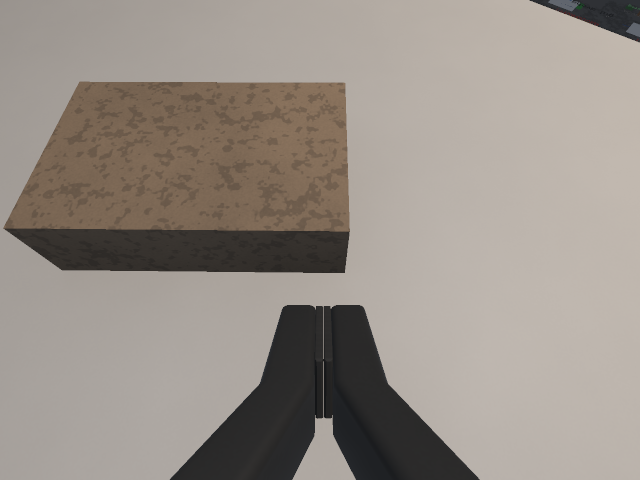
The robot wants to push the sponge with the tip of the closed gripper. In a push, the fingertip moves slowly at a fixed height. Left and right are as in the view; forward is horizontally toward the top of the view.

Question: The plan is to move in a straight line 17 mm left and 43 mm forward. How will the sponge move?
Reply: It slides, and turns counterclockwise by about 10° (seen from above).

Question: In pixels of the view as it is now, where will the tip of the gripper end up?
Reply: (273, 210)

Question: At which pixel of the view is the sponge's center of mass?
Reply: (207, 174)

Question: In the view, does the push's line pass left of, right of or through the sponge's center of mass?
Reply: Right of it
